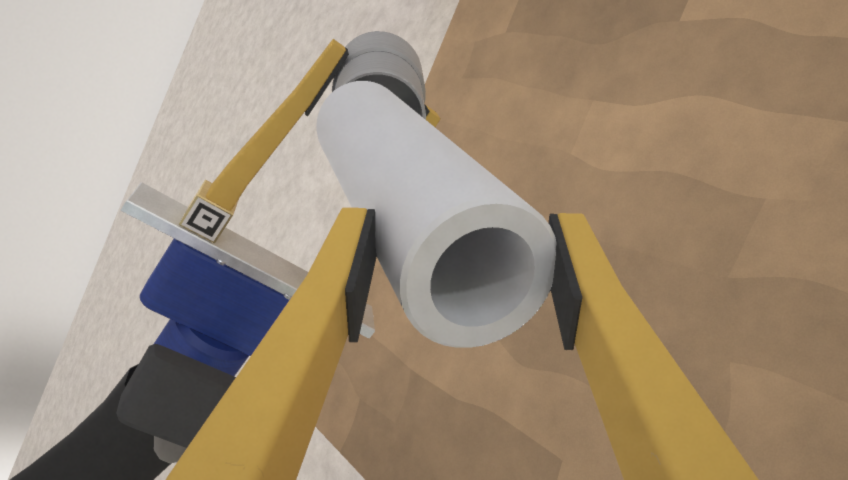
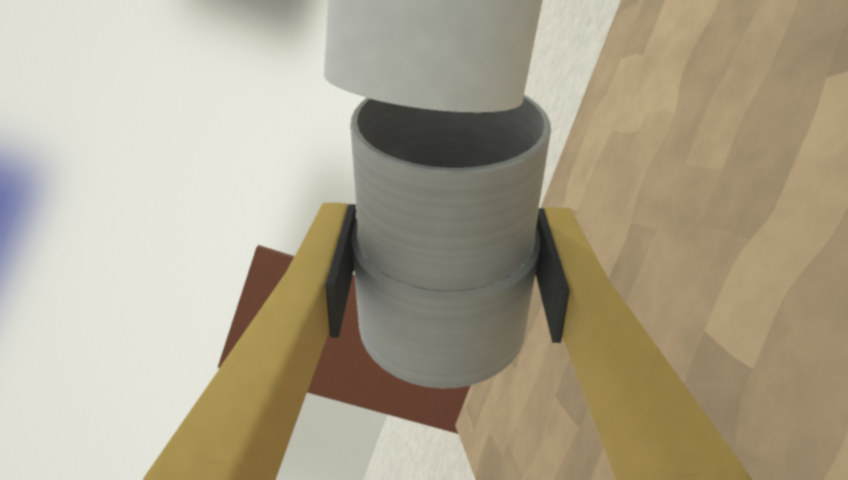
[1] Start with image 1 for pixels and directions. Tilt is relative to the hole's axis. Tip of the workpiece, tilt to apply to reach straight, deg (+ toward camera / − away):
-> 8.4°
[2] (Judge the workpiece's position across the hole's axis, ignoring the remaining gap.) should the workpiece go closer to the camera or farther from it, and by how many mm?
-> closer to the camera, 1 mm
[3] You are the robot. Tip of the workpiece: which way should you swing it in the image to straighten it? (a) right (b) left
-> a
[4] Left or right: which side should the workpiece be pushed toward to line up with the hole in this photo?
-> right
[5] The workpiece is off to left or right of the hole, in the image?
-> Left
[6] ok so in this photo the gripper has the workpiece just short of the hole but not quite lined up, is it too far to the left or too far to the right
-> too far to the left
